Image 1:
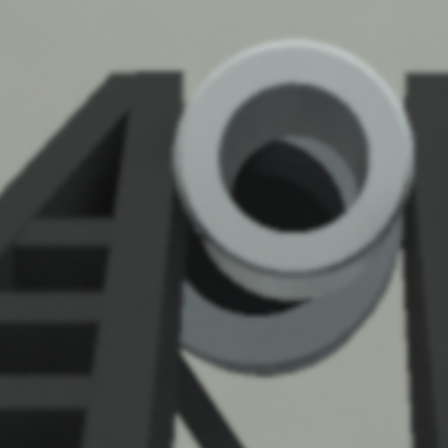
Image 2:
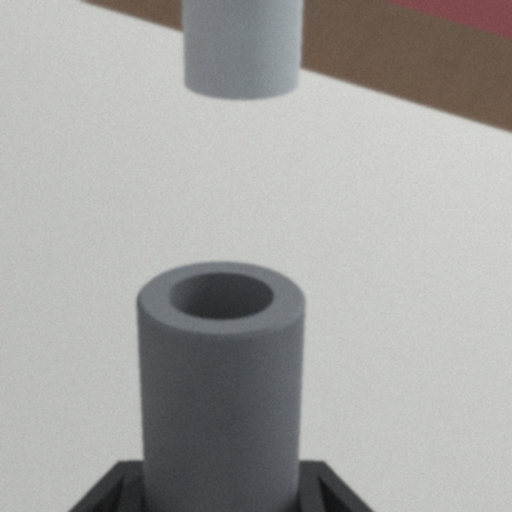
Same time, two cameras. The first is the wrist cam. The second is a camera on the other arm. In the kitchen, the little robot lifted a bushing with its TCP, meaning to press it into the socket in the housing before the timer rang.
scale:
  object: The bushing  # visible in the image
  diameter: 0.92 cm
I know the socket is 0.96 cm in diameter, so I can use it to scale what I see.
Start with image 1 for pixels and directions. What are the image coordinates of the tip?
(293, 199)
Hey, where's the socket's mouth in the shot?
(257, 226)
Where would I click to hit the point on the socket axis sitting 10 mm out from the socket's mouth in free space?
(254, 214)
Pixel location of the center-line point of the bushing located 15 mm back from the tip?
(293, 175)
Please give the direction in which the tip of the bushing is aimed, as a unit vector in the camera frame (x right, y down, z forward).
[0.01, 0.07, 1.00]
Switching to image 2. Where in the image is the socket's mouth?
(221, 295)
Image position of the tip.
(241, 82)
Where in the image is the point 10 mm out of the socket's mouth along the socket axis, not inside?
(221, 188)
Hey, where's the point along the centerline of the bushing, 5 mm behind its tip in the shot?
(242, 17)
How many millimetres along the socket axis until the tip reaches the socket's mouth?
19 mm
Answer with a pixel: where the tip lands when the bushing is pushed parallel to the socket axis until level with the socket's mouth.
(239, 300)
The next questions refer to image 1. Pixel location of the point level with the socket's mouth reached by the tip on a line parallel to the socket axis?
(293, 224)
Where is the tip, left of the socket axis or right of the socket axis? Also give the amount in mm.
2 mm right
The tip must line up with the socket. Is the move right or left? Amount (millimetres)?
2 mm left
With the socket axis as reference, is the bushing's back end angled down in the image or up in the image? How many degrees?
0.0 degrees
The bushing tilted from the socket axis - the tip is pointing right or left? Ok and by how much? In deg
0.0 degrees
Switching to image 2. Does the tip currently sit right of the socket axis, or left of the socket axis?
right
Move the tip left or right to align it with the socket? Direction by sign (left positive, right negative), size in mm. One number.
2
